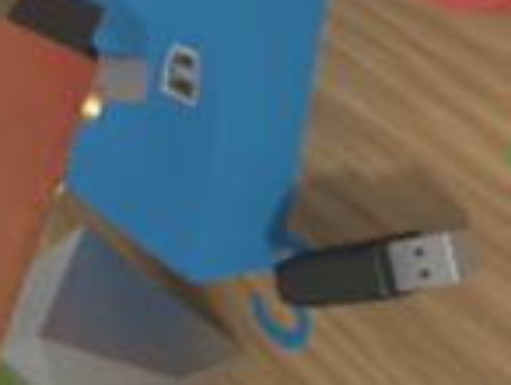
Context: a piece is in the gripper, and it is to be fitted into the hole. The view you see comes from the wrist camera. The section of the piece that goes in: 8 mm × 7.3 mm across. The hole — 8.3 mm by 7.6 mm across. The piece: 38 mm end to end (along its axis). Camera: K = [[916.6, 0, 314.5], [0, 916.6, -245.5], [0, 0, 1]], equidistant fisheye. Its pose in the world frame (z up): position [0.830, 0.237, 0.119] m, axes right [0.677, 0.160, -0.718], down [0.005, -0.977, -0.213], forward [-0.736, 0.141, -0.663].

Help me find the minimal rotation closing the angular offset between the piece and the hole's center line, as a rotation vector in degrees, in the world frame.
[2, -2, 0]

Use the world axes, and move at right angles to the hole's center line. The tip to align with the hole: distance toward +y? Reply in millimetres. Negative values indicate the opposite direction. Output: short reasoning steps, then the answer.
Move toward the bottom of the picture ≈ -0.4 mm, along [0.28, -0.96, 0.00]
Move further from the camera ≈ -4.9 mm, along [-0.96, -0.28, 0.00]
y: -0.4 × -0.96 + -4.9 × -0.28 = 1.8 mm
Answer: 1.8

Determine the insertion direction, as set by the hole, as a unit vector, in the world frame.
[0.00, 0.00, -1.00]

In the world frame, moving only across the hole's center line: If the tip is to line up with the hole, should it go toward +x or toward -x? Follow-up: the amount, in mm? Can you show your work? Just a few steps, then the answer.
Move toward the bottom of the picture ≈ -0.4 mm, along [0.28, -0.96, 0.00]
Move further from the camera ≈ -4.9 mm, along [-0.96, -0.28, 0.00]
x: -0.4 × 0.28 + -4.9 × -0.96 = 4.6 mm
Answer: 4.6 mm +x

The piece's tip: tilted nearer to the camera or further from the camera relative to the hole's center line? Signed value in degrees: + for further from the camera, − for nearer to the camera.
2

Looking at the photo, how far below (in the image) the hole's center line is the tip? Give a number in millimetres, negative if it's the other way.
0.4

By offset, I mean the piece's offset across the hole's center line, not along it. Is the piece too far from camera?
Yes

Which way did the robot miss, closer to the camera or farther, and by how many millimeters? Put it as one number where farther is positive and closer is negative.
+4.9 mm

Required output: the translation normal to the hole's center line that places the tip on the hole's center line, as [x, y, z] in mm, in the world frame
[4.6, 1.7, 0.0]

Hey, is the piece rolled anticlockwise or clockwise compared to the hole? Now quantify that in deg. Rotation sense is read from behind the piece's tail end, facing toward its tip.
Hard to tell from this view: somewhere between 27 degrees clockwise and 5 degrees anticlockwise. A closer look or another angle would help.

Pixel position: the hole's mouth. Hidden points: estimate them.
x=181, y=73

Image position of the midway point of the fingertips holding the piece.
x=45, y=49

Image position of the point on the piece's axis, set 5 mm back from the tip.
x=114, y=74

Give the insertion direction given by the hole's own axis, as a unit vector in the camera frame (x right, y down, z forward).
[0.72, 0.21, 0.66]

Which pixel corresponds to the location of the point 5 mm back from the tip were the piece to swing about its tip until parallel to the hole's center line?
x=113, y=74

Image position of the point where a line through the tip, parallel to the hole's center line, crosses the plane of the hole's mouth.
x=166, y=75
